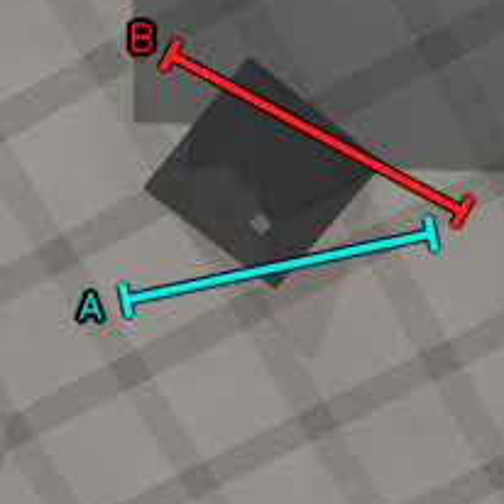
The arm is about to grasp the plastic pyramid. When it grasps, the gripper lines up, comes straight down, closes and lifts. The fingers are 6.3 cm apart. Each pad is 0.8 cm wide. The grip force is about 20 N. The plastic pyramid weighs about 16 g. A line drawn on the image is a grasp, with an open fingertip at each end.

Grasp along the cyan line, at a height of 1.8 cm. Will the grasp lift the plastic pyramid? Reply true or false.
false
